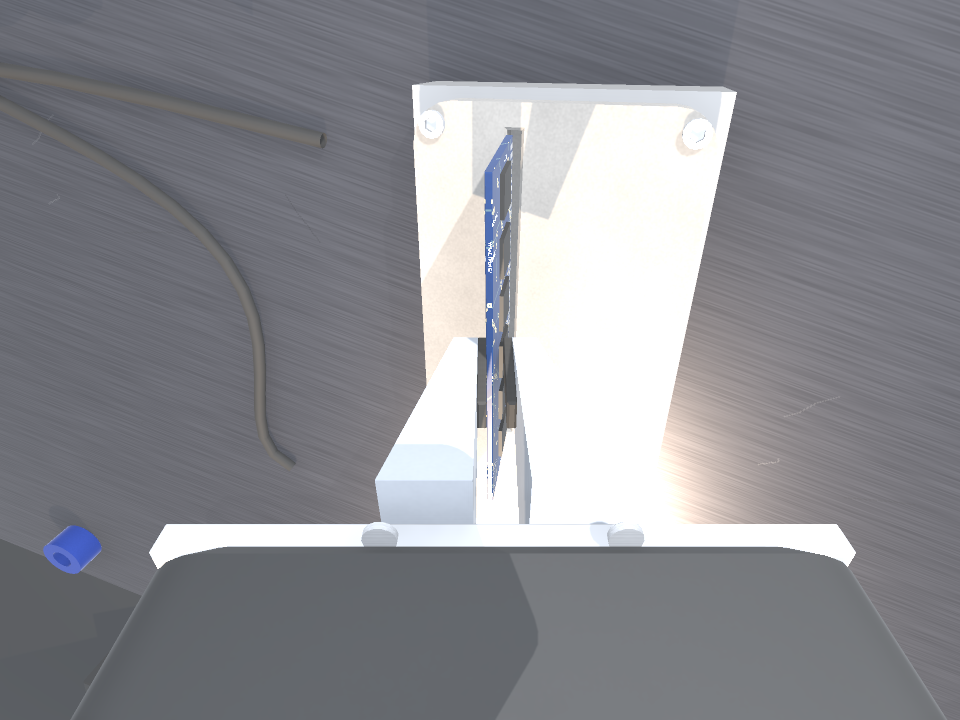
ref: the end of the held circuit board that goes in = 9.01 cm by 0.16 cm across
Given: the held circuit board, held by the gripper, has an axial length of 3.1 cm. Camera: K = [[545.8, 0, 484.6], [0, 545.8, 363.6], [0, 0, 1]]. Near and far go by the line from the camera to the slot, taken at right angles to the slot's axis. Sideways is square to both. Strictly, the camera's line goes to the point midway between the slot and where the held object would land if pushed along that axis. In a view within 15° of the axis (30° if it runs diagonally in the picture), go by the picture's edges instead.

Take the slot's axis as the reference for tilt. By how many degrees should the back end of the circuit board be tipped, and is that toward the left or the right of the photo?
5.1°, toward the left.

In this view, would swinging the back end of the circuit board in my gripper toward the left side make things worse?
No

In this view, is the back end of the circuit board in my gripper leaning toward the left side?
No

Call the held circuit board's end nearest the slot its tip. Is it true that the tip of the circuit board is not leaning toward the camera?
No

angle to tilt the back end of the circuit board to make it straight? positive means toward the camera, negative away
+3.2°

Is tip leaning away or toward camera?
toward

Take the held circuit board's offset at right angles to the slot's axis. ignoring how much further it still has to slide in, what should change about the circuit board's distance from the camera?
make it farther
